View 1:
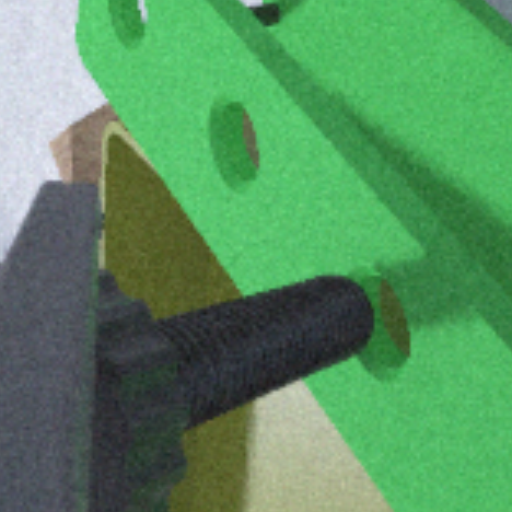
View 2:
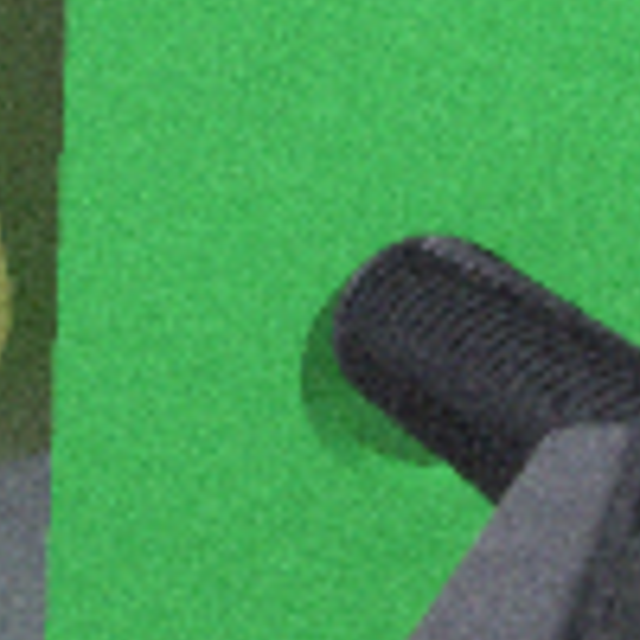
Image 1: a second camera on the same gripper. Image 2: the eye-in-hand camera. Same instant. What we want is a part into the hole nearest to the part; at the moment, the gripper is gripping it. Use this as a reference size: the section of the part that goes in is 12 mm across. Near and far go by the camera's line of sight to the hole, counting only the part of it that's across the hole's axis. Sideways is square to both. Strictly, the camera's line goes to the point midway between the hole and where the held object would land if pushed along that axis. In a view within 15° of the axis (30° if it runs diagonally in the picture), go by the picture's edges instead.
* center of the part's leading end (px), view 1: x=336, y=316
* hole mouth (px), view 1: x=374, y=324
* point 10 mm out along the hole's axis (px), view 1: x=313, y=345
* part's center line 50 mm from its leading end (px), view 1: x=131, y=387
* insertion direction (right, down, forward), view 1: [0.83, -0.14, 0.53]
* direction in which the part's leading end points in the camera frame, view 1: [0.43, 0.07, 0.90]
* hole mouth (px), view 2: x=428, y=367
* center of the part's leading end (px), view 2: x=421, y=317
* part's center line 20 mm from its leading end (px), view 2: x=534, y=400
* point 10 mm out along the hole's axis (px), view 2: x=401, y=359
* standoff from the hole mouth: 4.4 mm
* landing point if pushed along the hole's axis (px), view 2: x=432, y=321
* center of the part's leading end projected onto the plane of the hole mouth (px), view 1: x=362, y=308
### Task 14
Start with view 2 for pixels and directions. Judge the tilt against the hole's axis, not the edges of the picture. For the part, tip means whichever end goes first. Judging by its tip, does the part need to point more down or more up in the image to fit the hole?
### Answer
down
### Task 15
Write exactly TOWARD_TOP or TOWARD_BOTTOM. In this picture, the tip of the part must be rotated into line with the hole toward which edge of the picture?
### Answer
TOWARD_BOTTOM
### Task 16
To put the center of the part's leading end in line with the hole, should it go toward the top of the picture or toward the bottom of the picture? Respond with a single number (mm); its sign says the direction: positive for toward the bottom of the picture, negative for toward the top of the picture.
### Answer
+3.0
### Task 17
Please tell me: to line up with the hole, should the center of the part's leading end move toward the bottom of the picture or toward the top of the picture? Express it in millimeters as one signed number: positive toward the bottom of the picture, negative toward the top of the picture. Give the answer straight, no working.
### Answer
+3.0
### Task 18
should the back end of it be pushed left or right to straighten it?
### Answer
left
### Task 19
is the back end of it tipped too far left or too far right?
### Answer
right
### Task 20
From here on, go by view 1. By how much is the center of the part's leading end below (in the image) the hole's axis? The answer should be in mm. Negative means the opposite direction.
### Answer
-2.6
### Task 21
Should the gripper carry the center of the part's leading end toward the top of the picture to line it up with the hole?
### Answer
no
